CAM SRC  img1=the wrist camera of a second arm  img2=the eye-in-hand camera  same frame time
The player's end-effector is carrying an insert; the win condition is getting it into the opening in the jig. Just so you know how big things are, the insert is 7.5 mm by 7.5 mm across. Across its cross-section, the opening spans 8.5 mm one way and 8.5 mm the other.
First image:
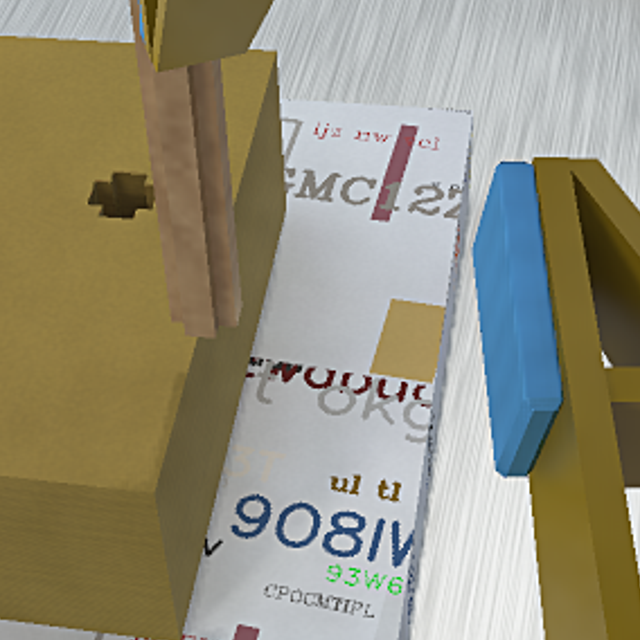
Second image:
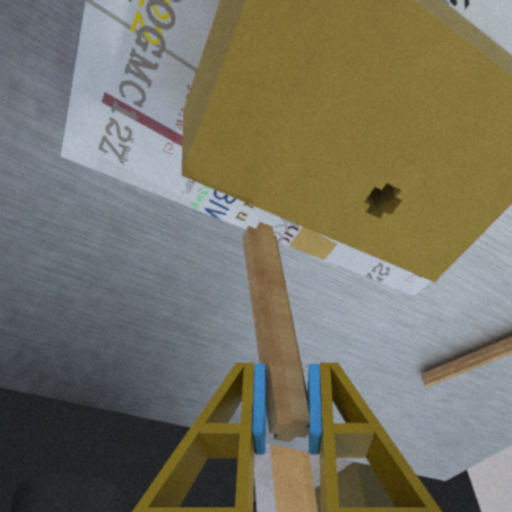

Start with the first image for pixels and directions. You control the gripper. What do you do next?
Tilt the insert's tail end 2 degrees closer to the camera, pivoting on its tip. Shift the insert 7.9 mm left and 30.3 mm farther from the camera. Then guide it straight in.
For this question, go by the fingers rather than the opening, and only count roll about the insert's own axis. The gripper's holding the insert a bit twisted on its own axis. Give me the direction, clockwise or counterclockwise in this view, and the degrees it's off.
Clockwise, 28°
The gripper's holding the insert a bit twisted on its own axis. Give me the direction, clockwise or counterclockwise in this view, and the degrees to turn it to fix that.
Counterclockwise, 28°
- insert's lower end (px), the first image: (206, 313)
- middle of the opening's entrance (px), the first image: (123, 194)
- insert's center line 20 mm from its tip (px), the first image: (191, 176)
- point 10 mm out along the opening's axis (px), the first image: (113, 135)
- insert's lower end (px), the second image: (259, 236)
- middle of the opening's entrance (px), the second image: (383, 201)
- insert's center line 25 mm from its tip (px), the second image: (272, 313)
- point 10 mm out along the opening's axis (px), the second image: (392, 227)
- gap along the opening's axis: 7.5 mm
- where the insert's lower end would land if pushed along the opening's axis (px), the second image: (257, 217)
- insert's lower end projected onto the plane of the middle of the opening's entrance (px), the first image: (212, 358)
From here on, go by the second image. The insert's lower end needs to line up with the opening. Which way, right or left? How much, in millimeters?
30.8 mm right
